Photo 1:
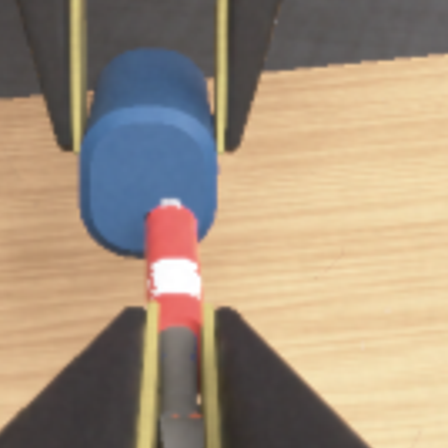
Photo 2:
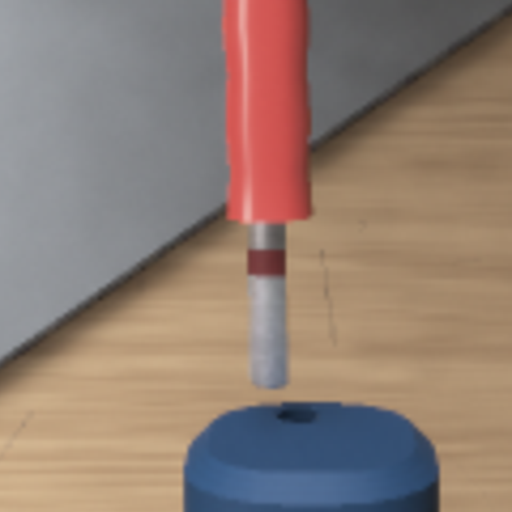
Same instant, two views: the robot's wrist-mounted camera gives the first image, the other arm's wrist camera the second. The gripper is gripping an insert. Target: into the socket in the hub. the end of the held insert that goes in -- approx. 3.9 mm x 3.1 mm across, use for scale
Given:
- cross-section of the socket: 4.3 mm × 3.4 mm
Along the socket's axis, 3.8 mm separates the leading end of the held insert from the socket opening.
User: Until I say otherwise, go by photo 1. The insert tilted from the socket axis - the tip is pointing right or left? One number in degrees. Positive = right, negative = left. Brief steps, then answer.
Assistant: Tip at [168, 209]
50 mm back along its center line: [176, 371]
If it were straight, that would be at [169, 365]
The difference has a component of 7.5 px right
At about 9.68 px/mm, that's 7.5 / 9.68 = 0.8 mm
Its rear end leans asin(0.8 / 50) = 1° that way, so its tip points left
So: -1

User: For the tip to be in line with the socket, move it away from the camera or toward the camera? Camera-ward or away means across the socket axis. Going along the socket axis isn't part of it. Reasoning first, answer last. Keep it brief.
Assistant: Photo 1: tip at [168, 209], socket at [153, 226]
Photo 2: tip at [274, 383], socket at [301, 415]
Let g be the gap along the axis, d the offset away from photo 1's camera, and s the offset to the right in photo 1
s ≈ 2.1 mm
In photo 1 it looks -2.3 mm out along the axis: 0.33 g + 0.94 d - 0.02 s = -2.3
In photo 2 it looks 2.6 mm out along the axis: 0.96 g + 0.28 d = 2.6
Solving: g = 3.8 mm, d = -3.7 mm
So: away

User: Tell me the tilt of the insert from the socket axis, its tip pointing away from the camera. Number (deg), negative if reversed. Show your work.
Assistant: Tip at [168, 209]
50 mm back along its center line: [176, 371]
If it were straight, that would be at [169, 365]
The difference has a component of 5.7 px away from the camera
At about 8.94 px/mm, that's 5.7 / 8.94 = 0.6 mm
Its rear end leans asin(0.6 / 50) = 1° that way, so its tip points toward the camera
So: -1
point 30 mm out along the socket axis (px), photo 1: [151, 307]
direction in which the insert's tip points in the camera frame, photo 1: [-0.02, -0.27, 0.96]
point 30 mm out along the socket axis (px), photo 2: [300, 58]
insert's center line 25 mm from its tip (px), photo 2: [268, 76]
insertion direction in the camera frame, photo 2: [0.00, 0.97, 0.23]
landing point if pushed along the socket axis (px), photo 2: [274, 427]
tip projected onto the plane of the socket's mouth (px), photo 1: [168, 201]

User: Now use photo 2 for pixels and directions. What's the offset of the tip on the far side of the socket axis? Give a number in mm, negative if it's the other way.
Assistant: -3.7

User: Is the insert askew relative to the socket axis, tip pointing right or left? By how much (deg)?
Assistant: right, 1 degree
